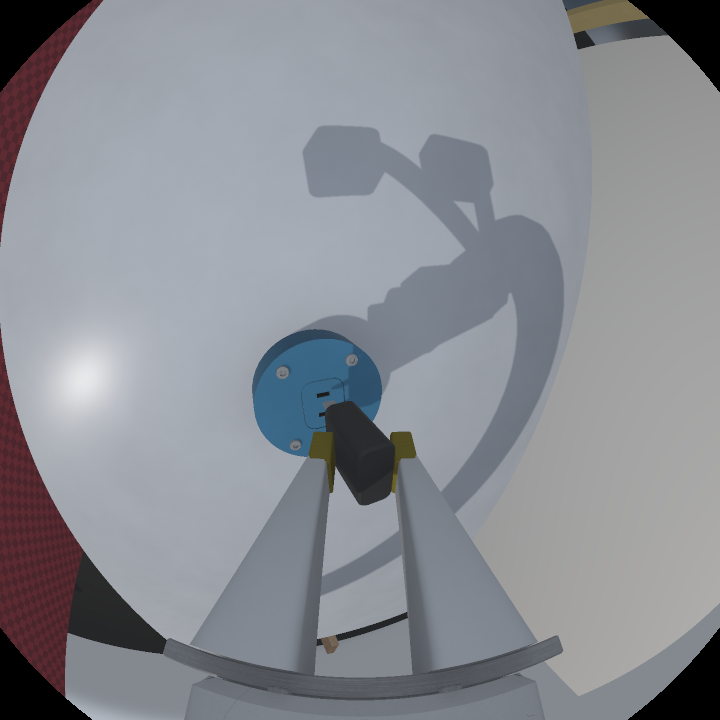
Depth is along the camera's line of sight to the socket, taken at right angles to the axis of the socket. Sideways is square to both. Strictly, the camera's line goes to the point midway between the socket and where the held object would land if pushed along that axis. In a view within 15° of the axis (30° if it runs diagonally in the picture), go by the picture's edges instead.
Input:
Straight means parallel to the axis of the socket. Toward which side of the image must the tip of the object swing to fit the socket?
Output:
Right

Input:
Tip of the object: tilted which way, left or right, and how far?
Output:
3° to the left

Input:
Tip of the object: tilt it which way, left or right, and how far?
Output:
3° to the right
